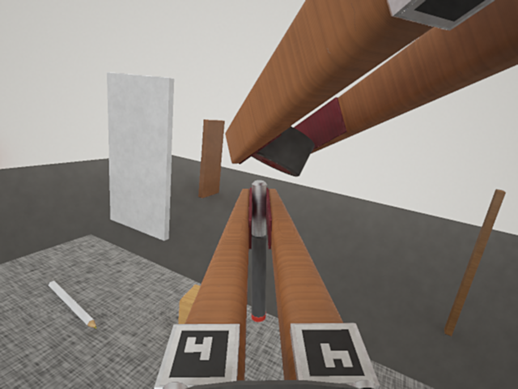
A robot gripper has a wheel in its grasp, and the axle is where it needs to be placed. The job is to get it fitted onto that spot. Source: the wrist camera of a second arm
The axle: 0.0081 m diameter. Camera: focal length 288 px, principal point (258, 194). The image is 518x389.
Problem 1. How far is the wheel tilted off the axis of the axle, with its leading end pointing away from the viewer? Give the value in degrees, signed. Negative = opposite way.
-17
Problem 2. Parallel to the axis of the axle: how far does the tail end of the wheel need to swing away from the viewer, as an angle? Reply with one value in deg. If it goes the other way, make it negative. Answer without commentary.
-17
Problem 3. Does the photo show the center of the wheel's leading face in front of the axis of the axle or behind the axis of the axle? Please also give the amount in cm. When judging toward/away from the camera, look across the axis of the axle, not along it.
Can't tell exactly from this view: probably between 1.80 cm in front and 0.70 cm in front. I'd look again from closer, or from another side.
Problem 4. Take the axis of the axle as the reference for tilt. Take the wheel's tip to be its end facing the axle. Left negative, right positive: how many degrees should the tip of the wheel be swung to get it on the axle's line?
26°
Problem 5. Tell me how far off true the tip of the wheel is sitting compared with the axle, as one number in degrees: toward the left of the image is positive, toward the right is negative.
26°
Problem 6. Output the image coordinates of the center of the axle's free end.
(259, 181)
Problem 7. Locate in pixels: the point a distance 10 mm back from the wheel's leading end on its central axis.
(277, 145)
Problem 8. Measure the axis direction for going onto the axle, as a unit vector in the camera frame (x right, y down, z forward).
[-0.01, 0.96, 0.29]
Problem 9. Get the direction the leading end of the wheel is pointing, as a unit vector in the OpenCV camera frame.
[-0.44, 0.90, 0.00]
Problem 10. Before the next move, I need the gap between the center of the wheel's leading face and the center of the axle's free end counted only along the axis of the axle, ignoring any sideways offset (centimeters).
1.33
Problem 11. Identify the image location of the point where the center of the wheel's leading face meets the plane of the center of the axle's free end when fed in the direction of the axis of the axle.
(268, 188)
